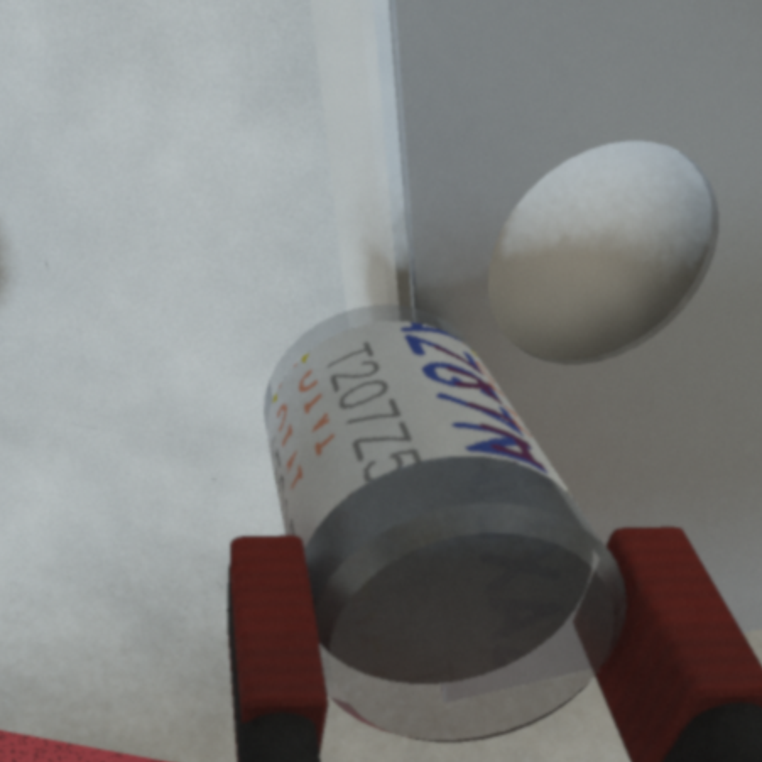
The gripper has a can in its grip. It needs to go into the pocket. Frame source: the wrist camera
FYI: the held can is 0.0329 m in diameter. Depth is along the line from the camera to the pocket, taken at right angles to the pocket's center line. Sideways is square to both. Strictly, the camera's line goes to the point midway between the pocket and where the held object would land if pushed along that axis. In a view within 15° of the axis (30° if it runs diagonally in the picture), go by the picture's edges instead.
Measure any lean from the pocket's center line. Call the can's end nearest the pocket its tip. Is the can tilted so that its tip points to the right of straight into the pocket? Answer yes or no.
yes
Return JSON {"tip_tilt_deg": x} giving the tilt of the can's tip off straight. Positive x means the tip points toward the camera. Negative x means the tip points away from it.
{"tip_tilt_deg": -5}
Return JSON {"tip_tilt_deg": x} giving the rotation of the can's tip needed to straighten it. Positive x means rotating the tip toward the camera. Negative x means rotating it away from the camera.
{"tip_tilt_deg": 5}
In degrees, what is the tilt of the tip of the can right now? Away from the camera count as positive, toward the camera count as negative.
+5°
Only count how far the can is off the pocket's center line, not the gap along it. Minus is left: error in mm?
-37.9 mm
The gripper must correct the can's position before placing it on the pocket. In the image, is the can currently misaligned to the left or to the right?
To the left
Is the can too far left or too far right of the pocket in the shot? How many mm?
Left, 37.9 mm
